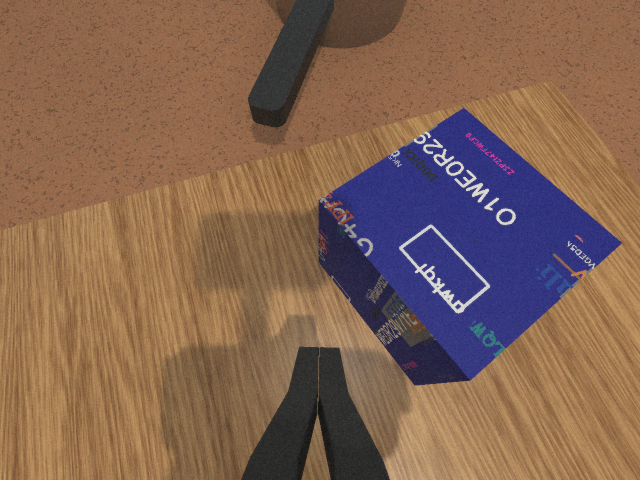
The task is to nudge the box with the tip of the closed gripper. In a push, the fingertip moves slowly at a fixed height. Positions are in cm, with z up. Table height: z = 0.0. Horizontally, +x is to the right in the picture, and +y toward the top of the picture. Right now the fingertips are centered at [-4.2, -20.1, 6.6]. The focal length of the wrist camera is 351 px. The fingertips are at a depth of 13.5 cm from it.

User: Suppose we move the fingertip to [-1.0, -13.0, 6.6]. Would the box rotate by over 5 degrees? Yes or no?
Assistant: Yes
